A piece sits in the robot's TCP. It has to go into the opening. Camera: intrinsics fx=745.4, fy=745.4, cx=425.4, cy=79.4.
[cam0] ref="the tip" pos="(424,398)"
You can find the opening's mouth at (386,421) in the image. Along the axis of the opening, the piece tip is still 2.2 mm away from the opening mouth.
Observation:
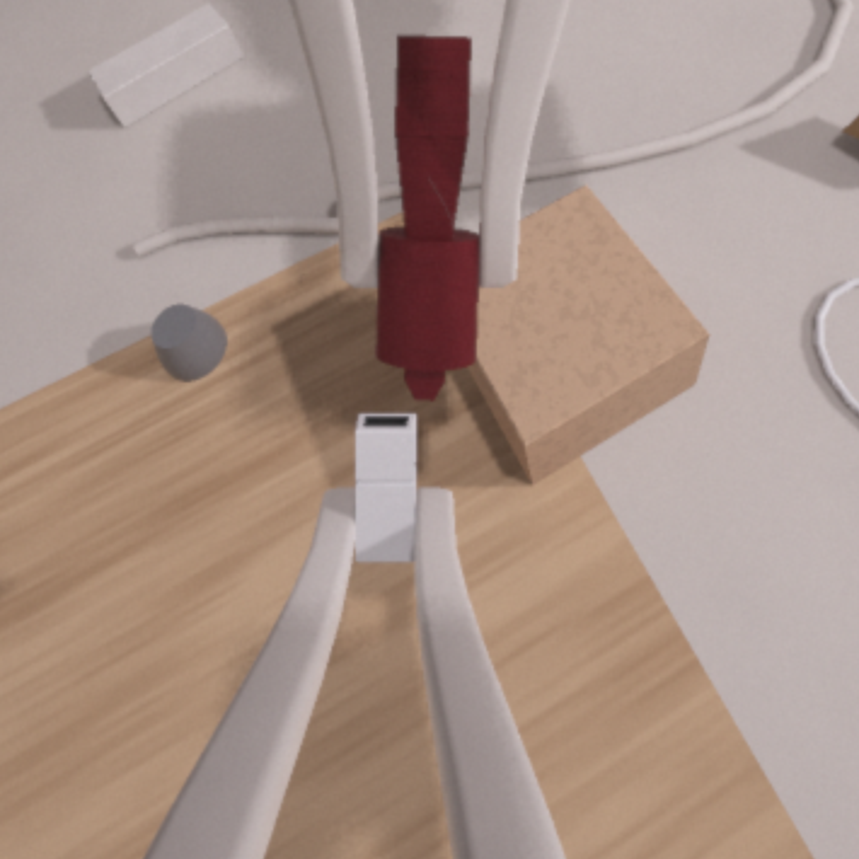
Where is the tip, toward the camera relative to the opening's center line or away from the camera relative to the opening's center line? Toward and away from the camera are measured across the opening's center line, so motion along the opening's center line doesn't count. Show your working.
Tip at (424,398), opening at (386,421)
Gap along the axis ≈ 2.2 mm
Pushed straight in, it lands at (424,410)
Its miss has a component of 10.5 px away from the camera
Scale that way ≈ 2.64 px/mm
Offset = 10.5 / 2.64 = 4.0 mm
Answer: Away
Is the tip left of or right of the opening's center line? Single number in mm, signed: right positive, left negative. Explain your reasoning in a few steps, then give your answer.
Tip at (424,398), opening at (386,421)
Gap along the axis ≈ 2.2 mm
Pushed straight in, it lands at (424,410)
Its miss has a component of 38.2 px right
Scale that way ≈ 5.56 px/mm
Offset = 38.2 / 5.56 = 6.9 mm
Answer: 6.9
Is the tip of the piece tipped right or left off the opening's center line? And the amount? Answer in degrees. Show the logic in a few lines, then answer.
Tip at (424,398)
50 mm back along its center line: (433,125)
If it were straight, that would be at (424,125)
The difference has a component of 8.8 px right
At about 5.53 px/mm, that's 8.8 / 5.53 = 1.6 mm
Its back end leans asin(1.6 / 50) = 2° that way, so its tip points left
Answer: Left, 2 deg
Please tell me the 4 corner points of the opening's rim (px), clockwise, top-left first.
(364,415), (408,415), (408,426), (363,426)
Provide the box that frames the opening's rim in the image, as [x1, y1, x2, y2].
[363, 415, 408, 426]
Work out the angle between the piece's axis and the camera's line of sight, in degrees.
65 deg
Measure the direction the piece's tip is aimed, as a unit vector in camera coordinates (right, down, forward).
[-0.03, 1.00, 0.02]
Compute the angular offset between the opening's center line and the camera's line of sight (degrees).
64 deg
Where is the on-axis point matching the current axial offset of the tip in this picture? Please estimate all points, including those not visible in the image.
(386,409)
